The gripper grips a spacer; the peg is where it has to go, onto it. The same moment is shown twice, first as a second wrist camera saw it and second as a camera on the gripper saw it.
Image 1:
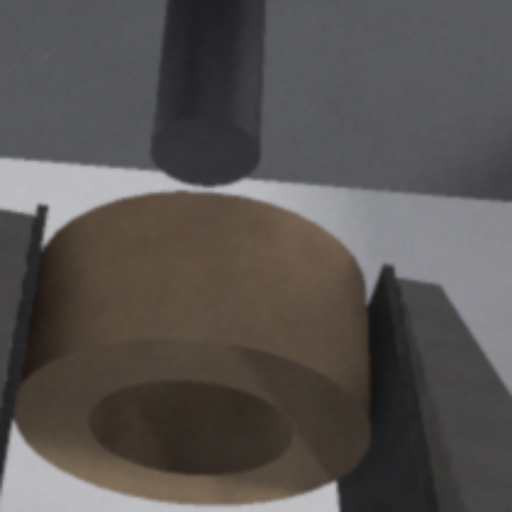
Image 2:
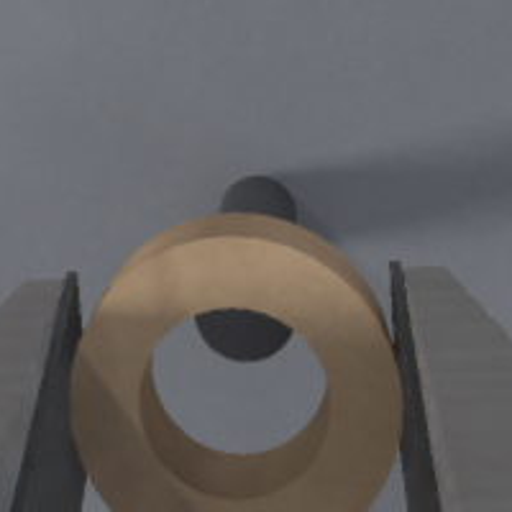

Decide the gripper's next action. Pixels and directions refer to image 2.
It's lined up and straight, so guide it straight on.
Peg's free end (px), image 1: (205, 153)
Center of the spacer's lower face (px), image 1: (200, 286)
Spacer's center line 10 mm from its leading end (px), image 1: (191, 411)
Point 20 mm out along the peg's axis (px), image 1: (188, 372)
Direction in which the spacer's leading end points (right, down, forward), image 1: [0.08, -0.74, 0.66]
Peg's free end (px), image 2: (245, 310)
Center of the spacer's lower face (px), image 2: (239, 365)
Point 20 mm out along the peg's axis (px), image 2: (238, 367)
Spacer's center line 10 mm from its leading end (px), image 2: (234, 398)
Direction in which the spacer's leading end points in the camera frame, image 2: [0.11, 0.02, 0.99]
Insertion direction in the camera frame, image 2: [0.11, 0.02, 0.99]
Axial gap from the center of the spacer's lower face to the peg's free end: 14 mm
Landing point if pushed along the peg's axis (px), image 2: (244, 327)
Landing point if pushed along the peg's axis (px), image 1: (210, 143)
